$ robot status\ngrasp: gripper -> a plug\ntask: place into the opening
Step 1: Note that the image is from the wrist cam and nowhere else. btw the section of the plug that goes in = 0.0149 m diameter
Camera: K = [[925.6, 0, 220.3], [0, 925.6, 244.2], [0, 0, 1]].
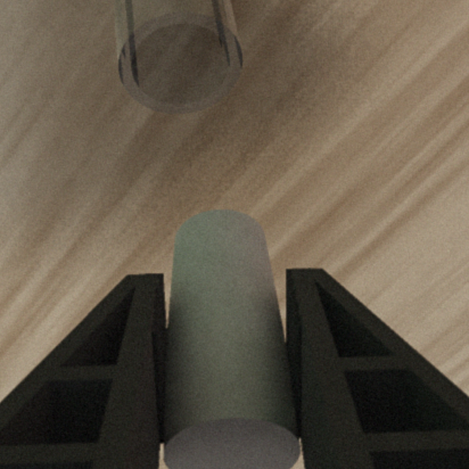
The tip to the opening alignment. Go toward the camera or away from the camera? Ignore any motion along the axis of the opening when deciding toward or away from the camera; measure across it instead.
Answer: toward
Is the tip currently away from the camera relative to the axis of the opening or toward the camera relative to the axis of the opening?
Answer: away
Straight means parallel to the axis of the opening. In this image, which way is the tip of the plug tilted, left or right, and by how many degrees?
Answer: Right, 4 degrees
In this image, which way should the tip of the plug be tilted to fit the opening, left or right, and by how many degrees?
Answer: Left, 4 degrees
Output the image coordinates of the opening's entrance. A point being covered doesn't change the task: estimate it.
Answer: (180, 65)
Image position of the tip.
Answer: (220, 241)
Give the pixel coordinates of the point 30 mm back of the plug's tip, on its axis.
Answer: (230, 430)
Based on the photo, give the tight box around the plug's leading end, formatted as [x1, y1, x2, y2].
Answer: [174, 209, 265, 270]
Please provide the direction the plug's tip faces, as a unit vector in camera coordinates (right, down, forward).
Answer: [-0.04, -0.74, 0.67]
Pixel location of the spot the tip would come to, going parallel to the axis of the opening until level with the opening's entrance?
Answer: (198, 104)
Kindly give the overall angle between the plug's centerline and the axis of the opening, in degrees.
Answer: 4°
